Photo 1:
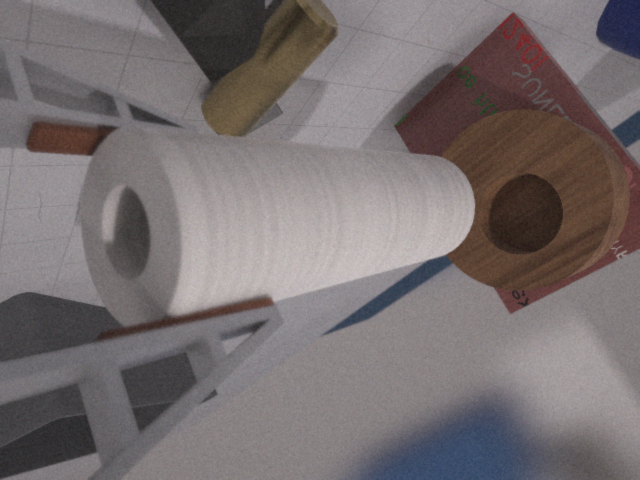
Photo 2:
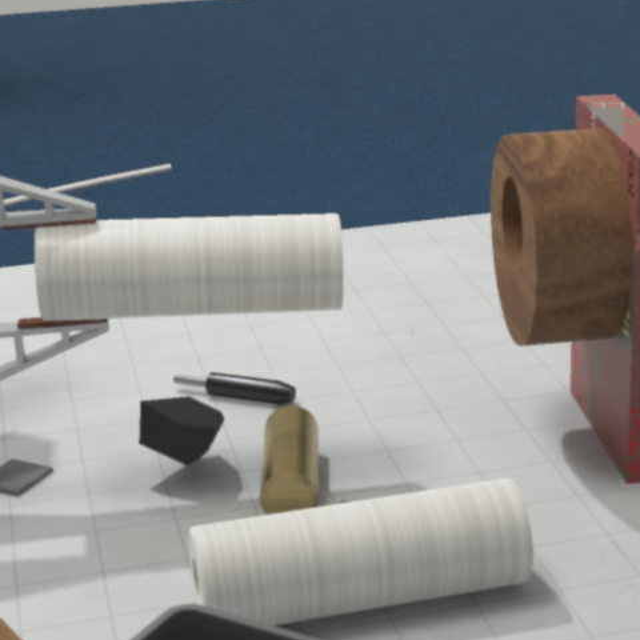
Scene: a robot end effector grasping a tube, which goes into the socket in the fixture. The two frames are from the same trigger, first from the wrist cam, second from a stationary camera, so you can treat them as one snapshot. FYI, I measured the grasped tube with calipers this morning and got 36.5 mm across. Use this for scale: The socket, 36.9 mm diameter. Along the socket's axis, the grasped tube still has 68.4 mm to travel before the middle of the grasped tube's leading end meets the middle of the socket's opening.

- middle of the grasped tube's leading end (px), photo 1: (424, 207)
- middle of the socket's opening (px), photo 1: (518, 213)
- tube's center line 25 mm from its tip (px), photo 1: (387, 210)
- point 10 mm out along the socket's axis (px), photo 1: (510, 214)
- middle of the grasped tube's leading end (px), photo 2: (338, 262)
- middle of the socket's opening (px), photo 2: (512, 223)
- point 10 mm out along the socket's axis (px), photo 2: (486, 225)
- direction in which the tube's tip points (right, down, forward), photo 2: [0.99, -0.04, 0.14]
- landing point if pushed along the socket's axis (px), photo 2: (514, 248)
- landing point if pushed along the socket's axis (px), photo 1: (499, 204)
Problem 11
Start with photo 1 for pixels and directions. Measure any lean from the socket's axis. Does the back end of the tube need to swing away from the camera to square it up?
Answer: Yes
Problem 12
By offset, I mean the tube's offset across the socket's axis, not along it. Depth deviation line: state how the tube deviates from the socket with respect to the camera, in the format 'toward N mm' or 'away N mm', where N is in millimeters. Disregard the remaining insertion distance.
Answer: away 8.6 mm
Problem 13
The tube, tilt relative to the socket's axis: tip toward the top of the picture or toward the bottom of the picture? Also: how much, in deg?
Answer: 1 degree up
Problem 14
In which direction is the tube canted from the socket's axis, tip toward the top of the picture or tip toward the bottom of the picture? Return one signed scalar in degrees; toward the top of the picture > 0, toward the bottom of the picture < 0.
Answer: 1
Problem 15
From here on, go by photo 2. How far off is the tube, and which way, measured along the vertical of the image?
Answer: 9.7 mm toward the bottom
